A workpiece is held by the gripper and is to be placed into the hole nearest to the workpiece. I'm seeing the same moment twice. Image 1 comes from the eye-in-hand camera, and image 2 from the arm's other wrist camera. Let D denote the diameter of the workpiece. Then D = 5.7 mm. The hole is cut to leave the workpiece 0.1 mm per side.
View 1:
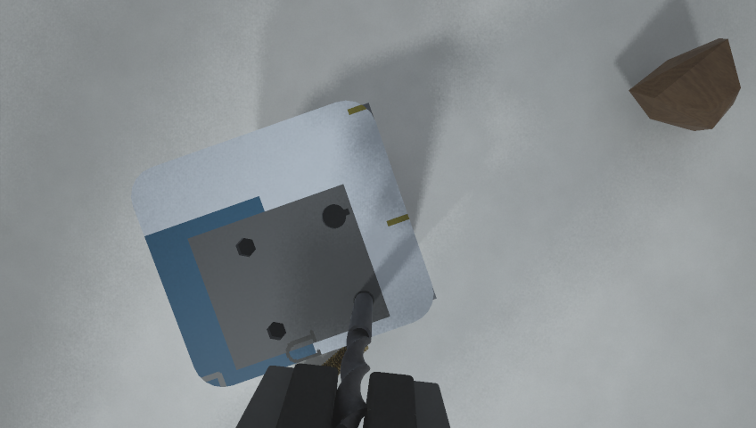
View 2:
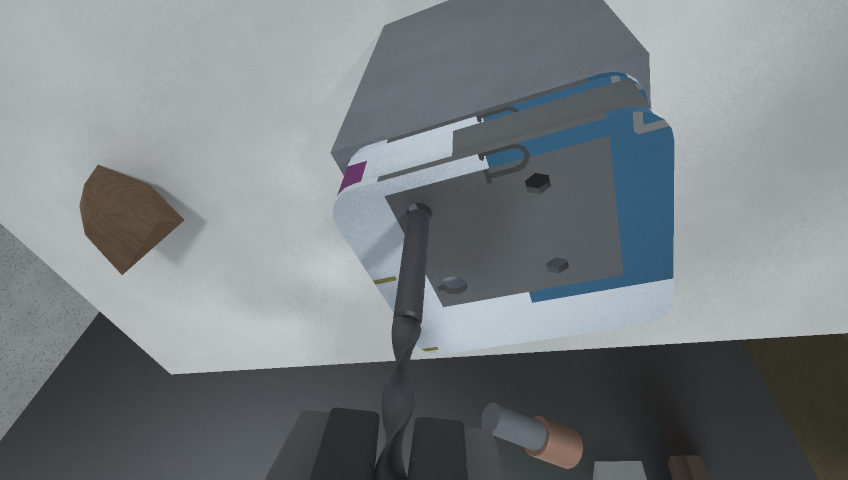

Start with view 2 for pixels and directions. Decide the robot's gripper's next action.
It's lined up and straight, so slide it straight in.

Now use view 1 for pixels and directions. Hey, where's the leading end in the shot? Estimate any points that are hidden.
(363, 301)

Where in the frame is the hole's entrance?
(363, 300)

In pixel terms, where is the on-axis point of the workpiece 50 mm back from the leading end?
(354, 373)

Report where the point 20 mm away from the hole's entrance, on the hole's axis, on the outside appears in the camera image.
(361, 320)

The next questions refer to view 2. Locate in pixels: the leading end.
(418, 216)

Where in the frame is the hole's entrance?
(419, 213)

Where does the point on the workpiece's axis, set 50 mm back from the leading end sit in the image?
(397, 413)

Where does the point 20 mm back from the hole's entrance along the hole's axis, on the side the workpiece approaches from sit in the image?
(412, 272)

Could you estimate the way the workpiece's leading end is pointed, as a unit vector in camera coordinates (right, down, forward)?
[0.06, -0.68, 0.73]

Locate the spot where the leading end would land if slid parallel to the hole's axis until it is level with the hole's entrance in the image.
(419, 213)

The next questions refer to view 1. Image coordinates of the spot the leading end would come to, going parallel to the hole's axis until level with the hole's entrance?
(363, 300)

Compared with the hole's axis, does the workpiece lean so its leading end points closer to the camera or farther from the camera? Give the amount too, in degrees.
0°

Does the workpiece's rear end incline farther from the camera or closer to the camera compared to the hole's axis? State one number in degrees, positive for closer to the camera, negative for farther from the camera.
0
